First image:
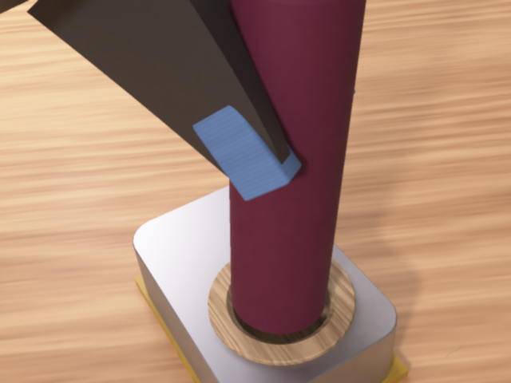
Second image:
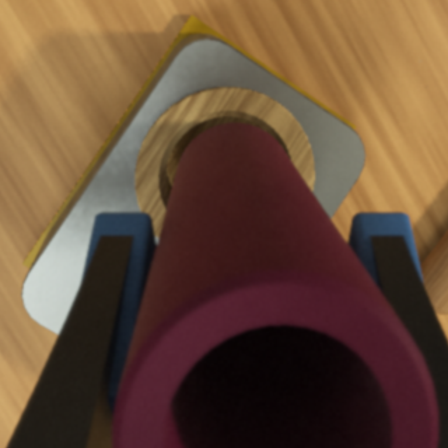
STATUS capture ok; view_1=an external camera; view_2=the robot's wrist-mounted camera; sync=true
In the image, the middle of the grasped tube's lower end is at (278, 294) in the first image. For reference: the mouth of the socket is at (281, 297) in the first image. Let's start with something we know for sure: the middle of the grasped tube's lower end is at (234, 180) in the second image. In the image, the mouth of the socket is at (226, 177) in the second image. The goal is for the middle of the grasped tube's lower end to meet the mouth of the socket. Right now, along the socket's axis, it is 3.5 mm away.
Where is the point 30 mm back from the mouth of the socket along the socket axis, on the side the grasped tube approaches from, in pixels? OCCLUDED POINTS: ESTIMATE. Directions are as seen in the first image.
(276, 238)
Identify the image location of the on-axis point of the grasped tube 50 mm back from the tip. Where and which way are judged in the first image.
(285, 183)
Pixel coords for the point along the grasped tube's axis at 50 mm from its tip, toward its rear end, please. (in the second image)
(244, 236)
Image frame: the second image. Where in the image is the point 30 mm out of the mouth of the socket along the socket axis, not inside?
(239, 212)
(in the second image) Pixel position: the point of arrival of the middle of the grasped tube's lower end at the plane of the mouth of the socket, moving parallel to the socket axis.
(233, 177)
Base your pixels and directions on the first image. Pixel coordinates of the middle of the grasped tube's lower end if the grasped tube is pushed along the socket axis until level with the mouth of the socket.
(278, 301)
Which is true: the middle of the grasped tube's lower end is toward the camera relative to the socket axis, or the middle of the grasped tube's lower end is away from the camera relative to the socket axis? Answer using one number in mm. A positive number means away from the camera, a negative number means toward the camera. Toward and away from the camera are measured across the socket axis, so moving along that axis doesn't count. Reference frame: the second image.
0.6
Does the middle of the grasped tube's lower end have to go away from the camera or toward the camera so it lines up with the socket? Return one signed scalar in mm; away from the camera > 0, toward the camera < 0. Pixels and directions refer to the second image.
-0.6
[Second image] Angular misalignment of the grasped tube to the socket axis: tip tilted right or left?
Right
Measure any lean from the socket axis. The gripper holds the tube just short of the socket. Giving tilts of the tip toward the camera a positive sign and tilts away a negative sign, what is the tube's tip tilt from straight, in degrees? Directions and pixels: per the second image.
-5°
